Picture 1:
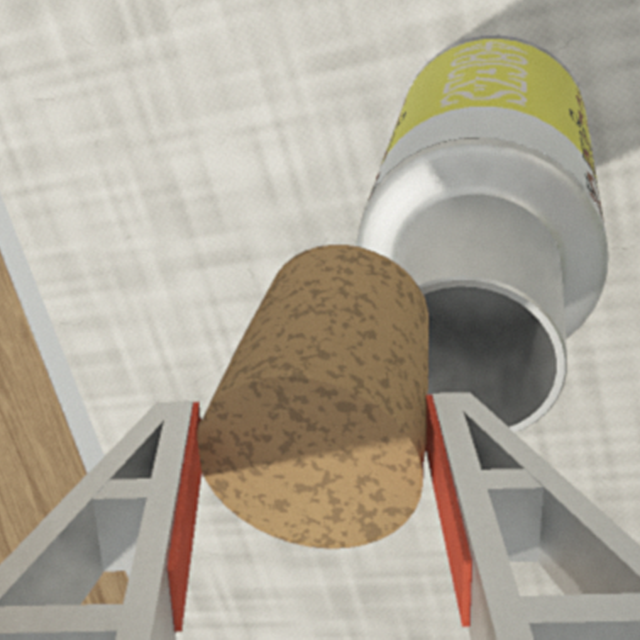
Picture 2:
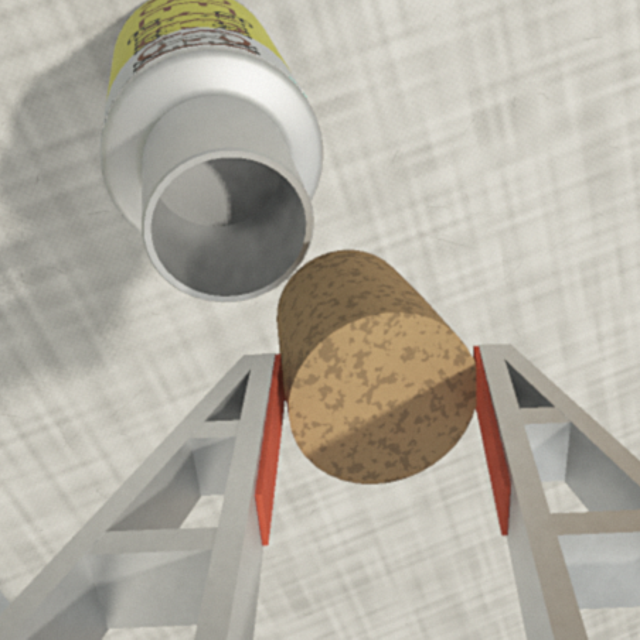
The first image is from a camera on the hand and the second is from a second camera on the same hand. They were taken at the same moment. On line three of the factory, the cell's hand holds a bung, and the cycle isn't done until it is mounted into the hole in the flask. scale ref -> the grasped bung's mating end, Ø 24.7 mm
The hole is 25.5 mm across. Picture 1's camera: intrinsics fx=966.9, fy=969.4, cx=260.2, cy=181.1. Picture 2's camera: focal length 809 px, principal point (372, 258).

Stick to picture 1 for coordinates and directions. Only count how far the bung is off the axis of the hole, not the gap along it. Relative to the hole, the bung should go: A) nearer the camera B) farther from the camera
B
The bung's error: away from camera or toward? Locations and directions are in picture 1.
Toward the camera.
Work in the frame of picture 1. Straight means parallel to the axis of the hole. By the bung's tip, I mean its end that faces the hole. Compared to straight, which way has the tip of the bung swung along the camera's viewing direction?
Toward the camera
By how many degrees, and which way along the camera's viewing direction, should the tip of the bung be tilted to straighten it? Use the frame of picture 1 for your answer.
6° away from the camera
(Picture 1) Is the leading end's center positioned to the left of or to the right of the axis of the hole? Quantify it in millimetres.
Left, 18.2 mm
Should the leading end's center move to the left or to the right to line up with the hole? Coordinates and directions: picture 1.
Right
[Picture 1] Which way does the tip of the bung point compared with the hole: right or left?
Left
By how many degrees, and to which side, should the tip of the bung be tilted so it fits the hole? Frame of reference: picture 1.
2° to the right
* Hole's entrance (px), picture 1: (467, 361)
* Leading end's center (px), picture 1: (346, 312)
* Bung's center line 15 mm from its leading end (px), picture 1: (328, 384)
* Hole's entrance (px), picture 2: (230, 229)
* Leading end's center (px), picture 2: (343, 312)
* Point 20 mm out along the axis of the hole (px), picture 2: (242, 287)
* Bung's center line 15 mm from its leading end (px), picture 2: (363, 353)
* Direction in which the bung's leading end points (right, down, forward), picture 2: [-0.23, -0.35, 0.91]
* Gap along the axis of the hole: 10.5 mm
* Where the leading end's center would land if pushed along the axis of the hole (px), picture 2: (331, 282)
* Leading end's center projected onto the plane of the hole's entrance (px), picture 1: (358, 276)
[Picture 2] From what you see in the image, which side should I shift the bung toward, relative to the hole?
The left
